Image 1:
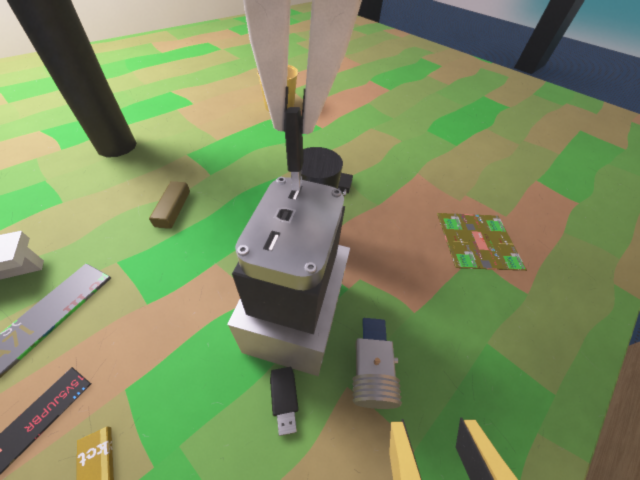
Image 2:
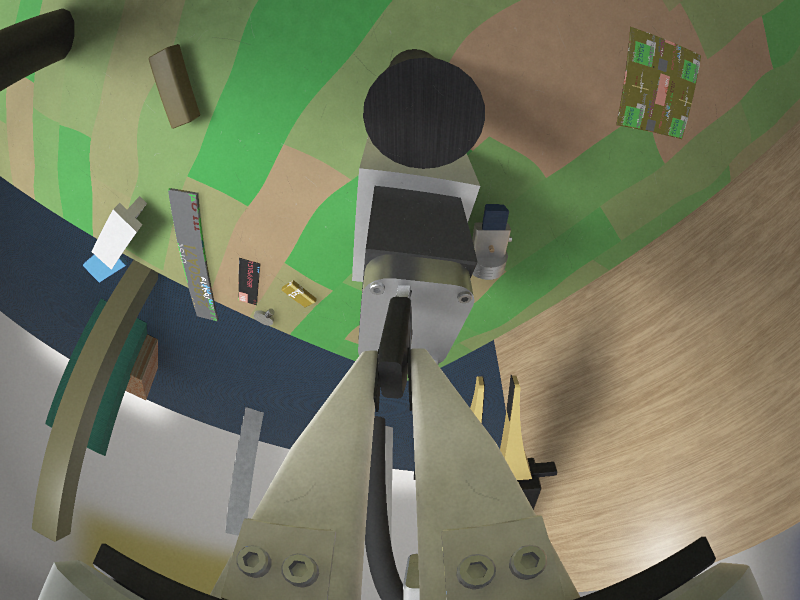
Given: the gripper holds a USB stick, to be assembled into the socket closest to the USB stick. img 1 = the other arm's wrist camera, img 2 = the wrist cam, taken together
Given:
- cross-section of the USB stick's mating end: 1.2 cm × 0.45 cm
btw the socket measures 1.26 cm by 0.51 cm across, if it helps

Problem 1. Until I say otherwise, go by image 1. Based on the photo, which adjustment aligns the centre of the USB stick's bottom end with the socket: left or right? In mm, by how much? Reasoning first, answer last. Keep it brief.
Tip at (297, 186), socket at (295, 192)
Gap along the axis ≈ 1.9 mm
Pushed straight in, it lands at (297, 188)
Its miss has a component of 1.9 px right
Scale that way ≈ 1.71 px/mm
Offset = 1.9 / 1.71 = 1.1 mm
Final answer: Left, 1.1 mm
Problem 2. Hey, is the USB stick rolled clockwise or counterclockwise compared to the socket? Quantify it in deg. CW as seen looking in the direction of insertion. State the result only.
Counterclockwise, 11°
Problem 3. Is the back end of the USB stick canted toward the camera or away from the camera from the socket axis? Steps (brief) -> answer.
If it were straight, the USB stick would be seen about 49° from end-on
It's seen about 66° from end-on
Its back end leans 66 - 49 = 17° away from the camera, so its tip points toward the camera
Final answer: Away
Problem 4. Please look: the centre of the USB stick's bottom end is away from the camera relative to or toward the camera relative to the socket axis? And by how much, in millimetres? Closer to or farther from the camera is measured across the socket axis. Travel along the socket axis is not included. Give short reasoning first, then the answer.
Image 1: tip at (297, 186), socket at (295, 192)
Image 2: tip at (404, 298), socket at (403, 300)
Let g be the gap along the axis, d the offset away from image 1's camera, and s the offset to the right in image 1
s ≈ 1.1 mm
In image 1 it looks 3.4 mm out along the axis: 0.74 g + 0.67 d = 3.4
In image 2 it looks -0.5 mm out along the axis: 0.77 g - 0.63 d - 0.11 s = -0.5
Solving: g = 1.9 mm, d = 3.0 mm
Final answer: Away, 3.0 mm
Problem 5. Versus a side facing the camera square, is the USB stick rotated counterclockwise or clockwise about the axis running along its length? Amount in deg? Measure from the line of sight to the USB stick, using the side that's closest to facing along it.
Clockwise, 8°
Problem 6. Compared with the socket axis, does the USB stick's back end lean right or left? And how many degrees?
Left, 3°
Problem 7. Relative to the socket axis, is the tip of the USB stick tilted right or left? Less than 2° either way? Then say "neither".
Right
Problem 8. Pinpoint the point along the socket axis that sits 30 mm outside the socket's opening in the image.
(294, 147)
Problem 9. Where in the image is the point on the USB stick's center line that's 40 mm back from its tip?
(292, 112)
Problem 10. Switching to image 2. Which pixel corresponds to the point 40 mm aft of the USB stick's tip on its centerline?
(391, 377)
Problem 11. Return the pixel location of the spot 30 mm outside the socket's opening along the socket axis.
(403, 368)
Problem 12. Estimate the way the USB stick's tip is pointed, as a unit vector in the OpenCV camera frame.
[0.10, -0.56, 0.82]
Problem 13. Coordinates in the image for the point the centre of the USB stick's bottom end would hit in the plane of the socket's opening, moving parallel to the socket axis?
(404, 294)
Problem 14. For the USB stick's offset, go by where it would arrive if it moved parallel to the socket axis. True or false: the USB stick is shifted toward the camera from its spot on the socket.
True
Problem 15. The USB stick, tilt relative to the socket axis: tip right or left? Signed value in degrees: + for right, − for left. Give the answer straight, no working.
5
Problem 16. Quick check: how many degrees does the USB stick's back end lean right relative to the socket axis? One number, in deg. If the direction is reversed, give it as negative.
-5
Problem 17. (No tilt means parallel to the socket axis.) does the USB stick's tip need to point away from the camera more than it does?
no
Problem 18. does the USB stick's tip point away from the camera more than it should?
yes
